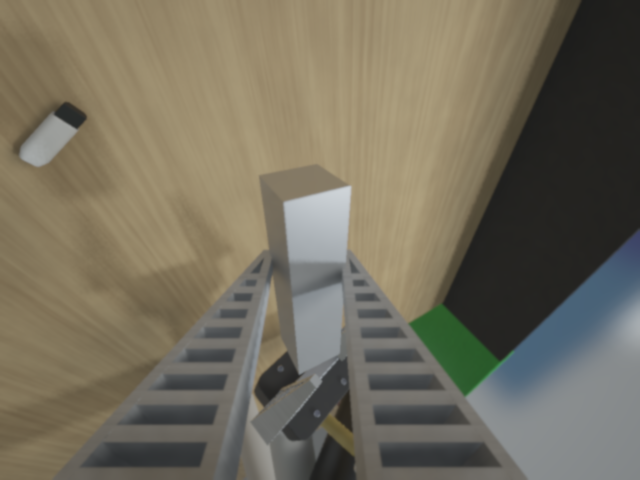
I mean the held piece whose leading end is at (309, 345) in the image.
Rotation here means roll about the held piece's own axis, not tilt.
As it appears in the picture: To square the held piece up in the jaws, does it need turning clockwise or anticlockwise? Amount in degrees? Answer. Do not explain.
clockwise, 28.4°
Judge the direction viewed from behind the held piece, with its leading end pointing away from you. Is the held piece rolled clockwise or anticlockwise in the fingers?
anticlockwise
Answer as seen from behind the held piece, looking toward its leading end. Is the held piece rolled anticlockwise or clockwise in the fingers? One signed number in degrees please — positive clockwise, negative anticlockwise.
-28.4
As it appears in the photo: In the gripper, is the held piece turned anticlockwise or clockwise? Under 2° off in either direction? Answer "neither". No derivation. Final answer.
anticlockwise
